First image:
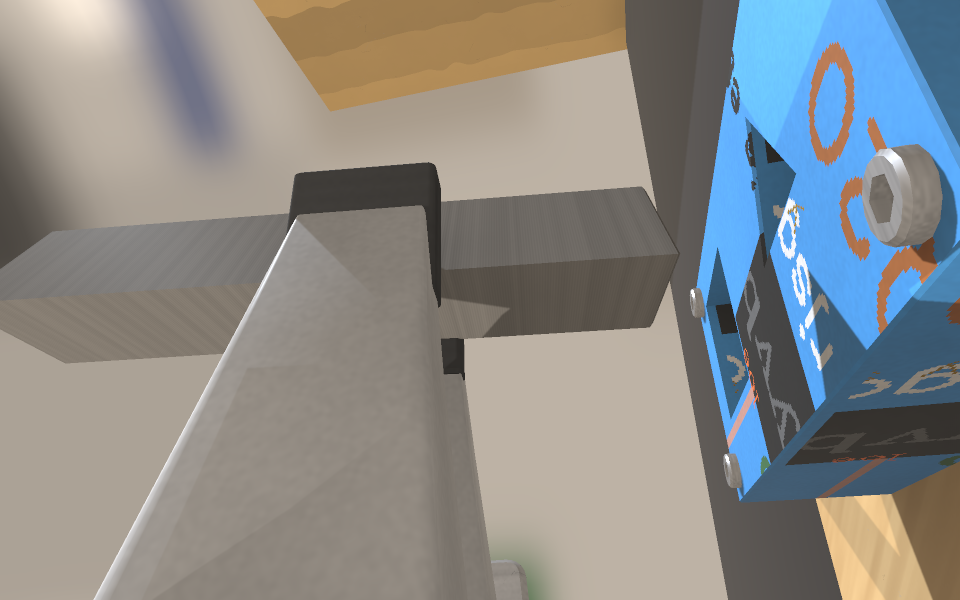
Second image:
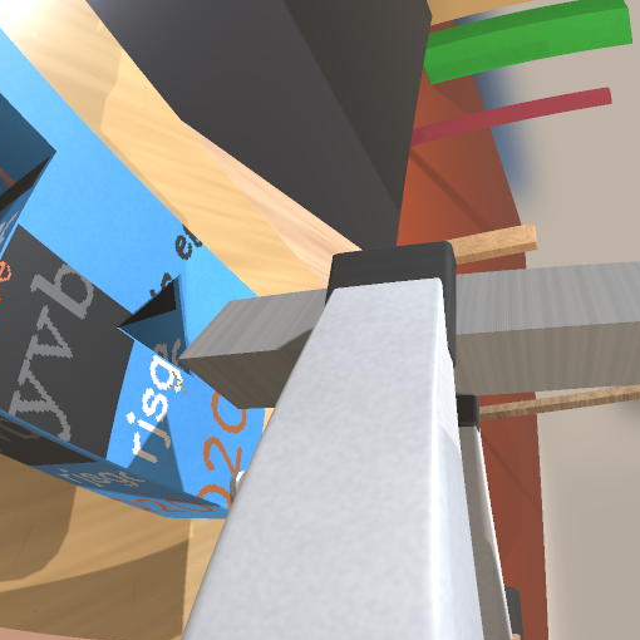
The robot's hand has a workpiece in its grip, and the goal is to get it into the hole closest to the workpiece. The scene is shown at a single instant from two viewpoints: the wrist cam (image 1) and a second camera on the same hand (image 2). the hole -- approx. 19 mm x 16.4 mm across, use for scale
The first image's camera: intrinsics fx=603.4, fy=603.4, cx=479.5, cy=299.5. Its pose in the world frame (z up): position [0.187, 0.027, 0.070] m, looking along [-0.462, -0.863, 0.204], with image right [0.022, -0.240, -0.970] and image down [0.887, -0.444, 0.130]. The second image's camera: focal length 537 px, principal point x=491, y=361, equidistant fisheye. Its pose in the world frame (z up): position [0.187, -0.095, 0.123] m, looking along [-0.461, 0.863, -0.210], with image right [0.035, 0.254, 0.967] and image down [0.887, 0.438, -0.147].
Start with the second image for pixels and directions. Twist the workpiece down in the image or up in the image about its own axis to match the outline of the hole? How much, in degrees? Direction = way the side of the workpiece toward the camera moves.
0°
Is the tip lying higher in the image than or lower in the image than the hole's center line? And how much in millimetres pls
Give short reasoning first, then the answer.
Tip at x=214, y=356, hole at x=165, y=326
Gap along the axis ≈ 14.3 mm
Pushed straight in, it lands at x=157, y=368
Its miss has a component of 39.5 px down in the image
Scale that way ≈ 5.61 px/mm
Offset = 39.5 / 5.61 = 7.0 mm
Final answer: 7.0 mm lower
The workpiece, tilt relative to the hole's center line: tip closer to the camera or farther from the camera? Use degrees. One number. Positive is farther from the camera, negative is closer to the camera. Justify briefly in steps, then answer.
If it were straight, the workpiece would be seen about 49° from end-on
It's seen about 56° from end-on
Its tail end leans 56 - 49 = 7° farther from the camera, so its tip points closer to the camera
Final answer: -7
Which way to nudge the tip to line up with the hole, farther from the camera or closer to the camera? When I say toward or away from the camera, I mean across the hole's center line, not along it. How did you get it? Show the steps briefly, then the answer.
The second image: tip at x=214, y=356, hole at x=165, y=326
The first image: tip at x=658, y=256, hole at x=766, y=187
Let g be the gap along the axis, d the offset away from the second image's camera, and s the offset downward in the second image
s ≈ 7.0 mm
In the second image it looks 6.8 mm out along the axis: 0.7 g + 0.71 d - 0.03 s = 6.8
In the first image it looks 12.5 mm out along the axis: 0.97 g - 0.08 d - 0.24 s = 12.5
Solving: g = 14.3 mm, d = -4.2 mm
Final answer: farther
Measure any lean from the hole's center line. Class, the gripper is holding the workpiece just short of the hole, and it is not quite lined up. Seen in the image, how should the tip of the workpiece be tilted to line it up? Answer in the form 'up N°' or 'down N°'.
down 6°
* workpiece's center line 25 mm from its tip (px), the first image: x=455, y=270
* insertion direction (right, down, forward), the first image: [0.97, -0.13, -0.20]
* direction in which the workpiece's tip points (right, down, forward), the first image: [1.00, -0.07, -0.06]
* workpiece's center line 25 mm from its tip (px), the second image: x=356, y=343
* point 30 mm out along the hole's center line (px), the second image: x=296, y=291
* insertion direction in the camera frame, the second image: [-0.97, 0.15, 0.21]
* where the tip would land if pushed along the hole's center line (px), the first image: x=784, y=238
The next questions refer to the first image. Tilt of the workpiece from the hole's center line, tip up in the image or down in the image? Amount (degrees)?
4° down
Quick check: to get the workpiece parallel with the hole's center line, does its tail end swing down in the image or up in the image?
down
